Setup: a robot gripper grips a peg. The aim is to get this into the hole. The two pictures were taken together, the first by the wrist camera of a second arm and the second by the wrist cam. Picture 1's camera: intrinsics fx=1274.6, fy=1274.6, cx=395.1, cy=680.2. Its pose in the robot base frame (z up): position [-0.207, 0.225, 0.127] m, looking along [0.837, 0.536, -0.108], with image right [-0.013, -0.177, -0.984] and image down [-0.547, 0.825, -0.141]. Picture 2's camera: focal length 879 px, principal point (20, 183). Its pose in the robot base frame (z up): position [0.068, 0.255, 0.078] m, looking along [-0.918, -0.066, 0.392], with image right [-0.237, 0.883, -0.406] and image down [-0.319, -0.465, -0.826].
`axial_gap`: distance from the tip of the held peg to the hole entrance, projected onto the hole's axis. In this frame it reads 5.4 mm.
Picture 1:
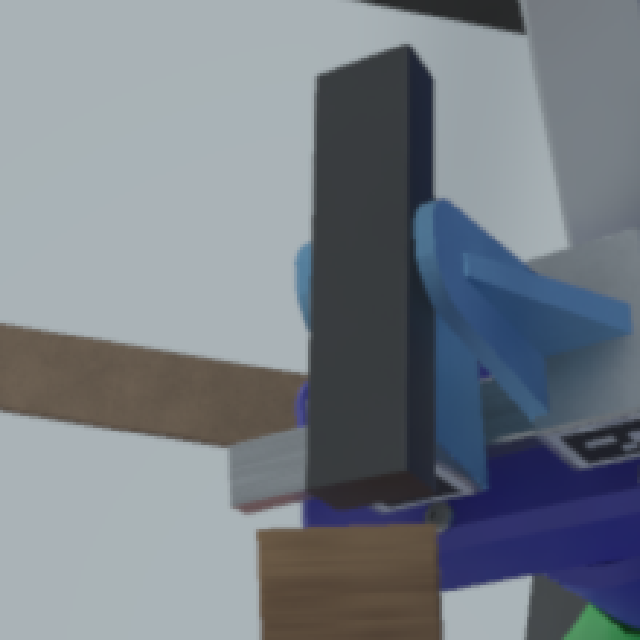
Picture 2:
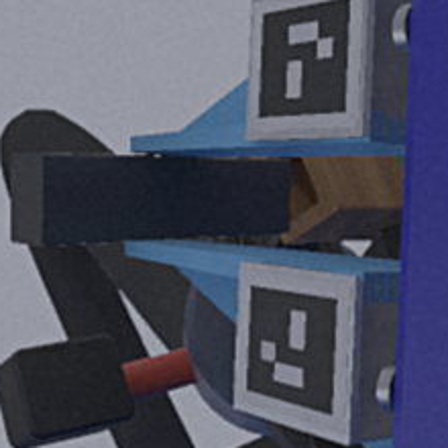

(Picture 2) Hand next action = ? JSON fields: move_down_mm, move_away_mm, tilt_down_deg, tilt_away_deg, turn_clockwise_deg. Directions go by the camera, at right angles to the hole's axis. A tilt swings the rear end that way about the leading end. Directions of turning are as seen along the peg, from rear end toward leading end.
{"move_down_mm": -2.8, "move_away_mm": 0.9, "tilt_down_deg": -1, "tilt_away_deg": 6, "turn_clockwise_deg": -30}
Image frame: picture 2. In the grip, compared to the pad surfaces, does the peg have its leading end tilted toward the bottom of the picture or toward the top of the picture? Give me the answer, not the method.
up
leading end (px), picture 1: (370, 491)
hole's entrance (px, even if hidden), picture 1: (346, 542)
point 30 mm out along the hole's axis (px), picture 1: (334, 280)
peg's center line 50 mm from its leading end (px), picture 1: (375, 91)
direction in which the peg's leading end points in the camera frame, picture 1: [-0.01, 0.97, -0.22]
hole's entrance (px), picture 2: (291, 179)
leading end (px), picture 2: (272, 195)
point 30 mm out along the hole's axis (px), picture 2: (153, 176)
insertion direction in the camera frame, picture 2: [0.87, 0.01, 0.49]
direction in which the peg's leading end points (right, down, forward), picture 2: [0.82, 0.00, 0.57]
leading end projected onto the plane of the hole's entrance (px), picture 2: (295, 195)
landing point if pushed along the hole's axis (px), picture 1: (373, 540)
